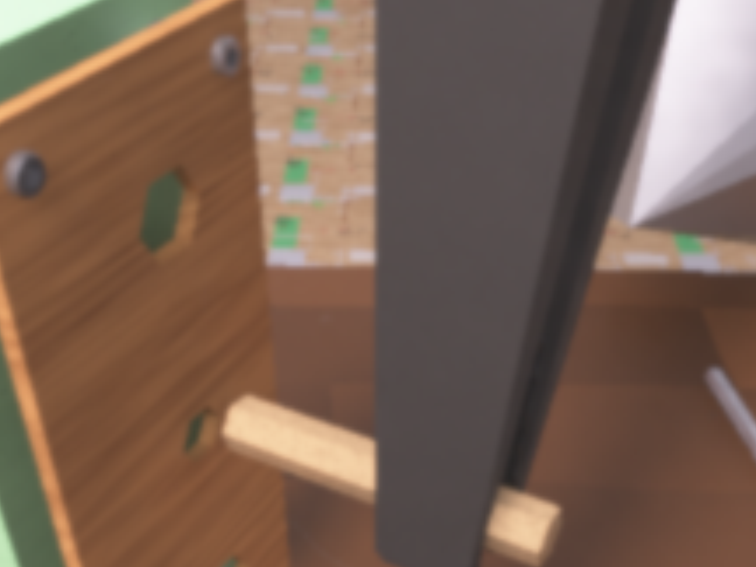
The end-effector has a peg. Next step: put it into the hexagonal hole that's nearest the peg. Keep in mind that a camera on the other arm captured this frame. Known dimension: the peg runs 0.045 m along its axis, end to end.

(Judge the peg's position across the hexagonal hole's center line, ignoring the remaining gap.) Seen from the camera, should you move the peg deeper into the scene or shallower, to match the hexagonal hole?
Shallower
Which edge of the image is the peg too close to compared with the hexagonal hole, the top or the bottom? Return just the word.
top
